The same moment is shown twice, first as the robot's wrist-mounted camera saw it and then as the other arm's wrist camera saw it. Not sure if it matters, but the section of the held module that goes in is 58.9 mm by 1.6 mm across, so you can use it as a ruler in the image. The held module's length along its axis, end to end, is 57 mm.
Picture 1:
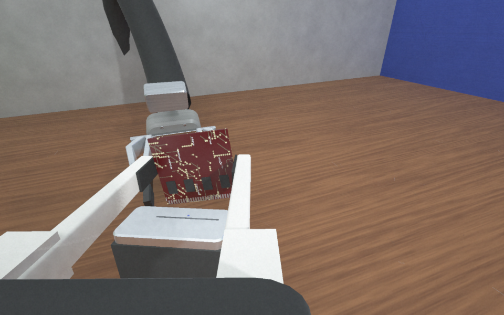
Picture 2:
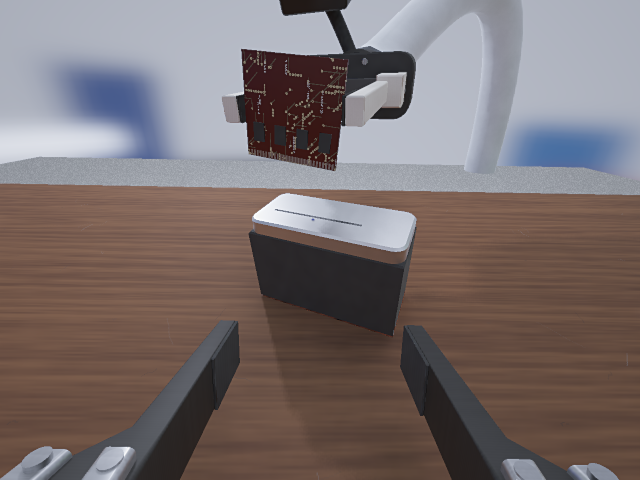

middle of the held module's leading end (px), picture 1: (203, 200)
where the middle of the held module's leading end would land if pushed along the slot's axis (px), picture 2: (294, 202)
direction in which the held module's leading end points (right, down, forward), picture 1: [0.13, 0.92, 0.37]

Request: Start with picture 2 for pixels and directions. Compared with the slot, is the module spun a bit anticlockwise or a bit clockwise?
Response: anticlockwise

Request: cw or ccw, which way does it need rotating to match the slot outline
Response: cw

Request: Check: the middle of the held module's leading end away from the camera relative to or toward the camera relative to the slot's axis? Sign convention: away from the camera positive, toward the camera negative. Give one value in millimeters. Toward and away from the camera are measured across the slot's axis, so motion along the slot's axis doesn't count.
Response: +22

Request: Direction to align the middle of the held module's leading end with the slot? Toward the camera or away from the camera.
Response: toward
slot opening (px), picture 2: (315, 217)
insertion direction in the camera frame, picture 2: [0.03, 0.83, 0.55]
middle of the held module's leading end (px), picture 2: (290, 162)
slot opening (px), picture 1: (187, 218)
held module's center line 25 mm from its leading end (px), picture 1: (196, 172)

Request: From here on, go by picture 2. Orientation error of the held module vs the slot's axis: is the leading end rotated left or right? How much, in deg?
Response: left, 6 deg

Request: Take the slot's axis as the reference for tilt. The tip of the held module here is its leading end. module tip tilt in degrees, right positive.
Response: -6

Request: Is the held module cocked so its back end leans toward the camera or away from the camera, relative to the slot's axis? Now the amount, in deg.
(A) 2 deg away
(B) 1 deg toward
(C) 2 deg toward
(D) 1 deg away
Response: C
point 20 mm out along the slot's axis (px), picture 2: (314, 186)

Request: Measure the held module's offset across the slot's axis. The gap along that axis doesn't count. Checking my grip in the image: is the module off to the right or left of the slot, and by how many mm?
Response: Left, 13 mm

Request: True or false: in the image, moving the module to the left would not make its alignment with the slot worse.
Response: False
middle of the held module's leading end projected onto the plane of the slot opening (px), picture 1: (206, 228)
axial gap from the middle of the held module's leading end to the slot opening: 28 mm
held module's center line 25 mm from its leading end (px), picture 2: (291, 119)
